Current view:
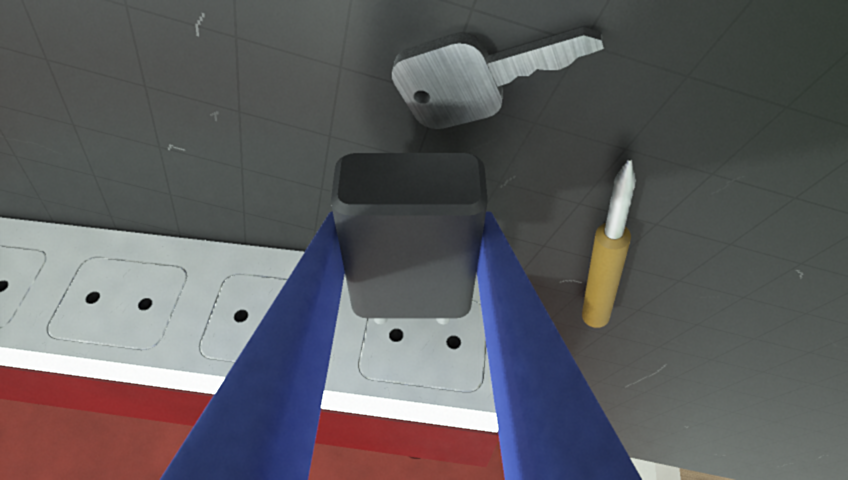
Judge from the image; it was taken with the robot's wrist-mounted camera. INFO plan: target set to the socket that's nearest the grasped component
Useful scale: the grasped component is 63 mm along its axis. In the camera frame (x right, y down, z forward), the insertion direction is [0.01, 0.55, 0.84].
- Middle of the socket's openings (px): (424, 338)
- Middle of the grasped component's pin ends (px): (412, 318)
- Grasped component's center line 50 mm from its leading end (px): (410, 215)
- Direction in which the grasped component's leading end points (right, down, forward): [0.00, 0.59, 0.81]
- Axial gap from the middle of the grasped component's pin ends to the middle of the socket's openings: 15 mm
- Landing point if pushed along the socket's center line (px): (413, 338)
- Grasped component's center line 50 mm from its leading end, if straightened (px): (407, 224)
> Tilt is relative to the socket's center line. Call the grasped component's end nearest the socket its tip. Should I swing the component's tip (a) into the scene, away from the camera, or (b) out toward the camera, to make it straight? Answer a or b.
a
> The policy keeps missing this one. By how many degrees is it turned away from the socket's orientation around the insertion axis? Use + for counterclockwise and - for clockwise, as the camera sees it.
8°
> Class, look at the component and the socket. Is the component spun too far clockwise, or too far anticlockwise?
anticlockwise
